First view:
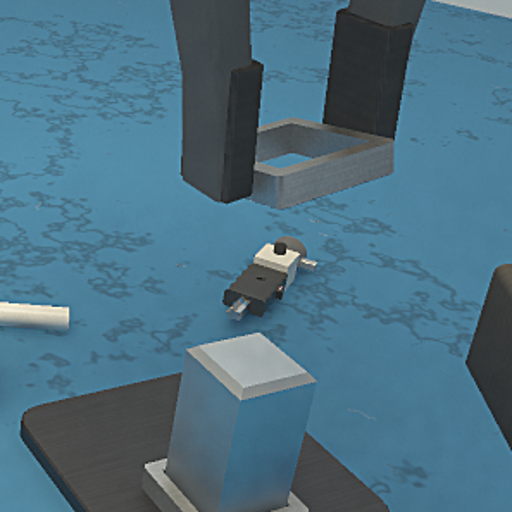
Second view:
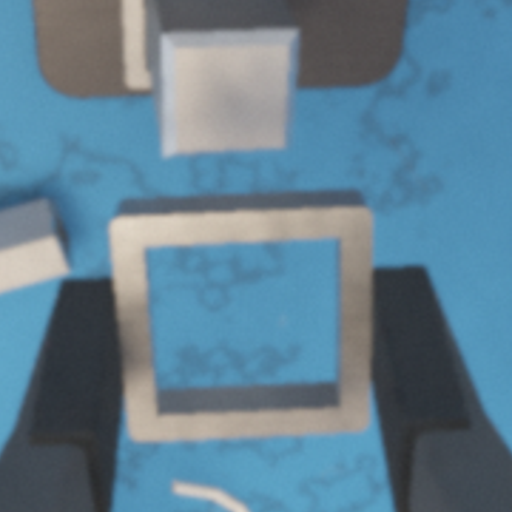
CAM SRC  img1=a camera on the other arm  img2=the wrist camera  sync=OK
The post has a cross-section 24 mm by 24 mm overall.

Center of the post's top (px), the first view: (251, 358)
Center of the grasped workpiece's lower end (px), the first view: (287, 175)
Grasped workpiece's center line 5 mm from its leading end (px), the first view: (286, 154)
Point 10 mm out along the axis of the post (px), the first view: (258, 325)
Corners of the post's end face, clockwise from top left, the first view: (197, 345), (259, 332), (307, 372), (243, 387)
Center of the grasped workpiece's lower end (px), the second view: (243, 305)
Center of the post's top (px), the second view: (231, 99)
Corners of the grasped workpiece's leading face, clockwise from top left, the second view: (113, 198), (365, 186), (362, 403), (133, 413)
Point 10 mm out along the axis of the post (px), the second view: (239, 125)
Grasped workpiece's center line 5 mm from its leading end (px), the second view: (244, 321)
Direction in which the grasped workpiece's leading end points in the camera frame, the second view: [-0.02, -0.41, 0.91]
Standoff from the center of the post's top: 54 mm
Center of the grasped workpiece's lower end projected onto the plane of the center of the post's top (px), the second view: (199, 128)
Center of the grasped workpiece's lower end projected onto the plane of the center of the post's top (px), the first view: (246, 374)
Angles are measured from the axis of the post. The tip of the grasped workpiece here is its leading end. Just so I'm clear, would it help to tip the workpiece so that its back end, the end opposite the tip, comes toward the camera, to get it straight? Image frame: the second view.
No
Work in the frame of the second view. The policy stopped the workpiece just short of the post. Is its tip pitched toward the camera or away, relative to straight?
Its tip is pitched away from the camera.
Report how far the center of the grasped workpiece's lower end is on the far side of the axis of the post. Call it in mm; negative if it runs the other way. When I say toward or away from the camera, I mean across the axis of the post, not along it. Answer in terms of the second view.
4
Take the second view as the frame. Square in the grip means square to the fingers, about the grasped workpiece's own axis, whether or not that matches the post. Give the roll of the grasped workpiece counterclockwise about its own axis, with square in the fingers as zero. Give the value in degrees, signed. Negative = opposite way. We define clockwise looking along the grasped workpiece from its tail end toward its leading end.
0
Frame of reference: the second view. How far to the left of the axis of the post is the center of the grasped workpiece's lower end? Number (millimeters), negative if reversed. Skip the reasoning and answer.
7
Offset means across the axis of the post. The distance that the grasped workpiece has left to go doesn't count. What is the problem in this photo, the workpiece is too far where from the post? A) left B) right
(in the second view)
A
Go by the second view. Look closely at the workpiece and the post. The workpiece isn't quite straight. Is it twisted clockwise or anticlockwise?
anticlockwise
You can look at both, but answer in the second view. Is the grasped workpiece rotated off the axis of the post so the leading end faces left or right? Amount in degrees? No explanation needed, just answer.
4° right
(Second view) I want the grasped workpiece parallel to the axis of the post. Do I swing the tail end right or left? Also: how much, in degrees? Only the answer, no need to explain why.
4° right
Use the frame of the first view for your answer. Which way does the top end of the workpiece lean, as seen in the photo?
Left
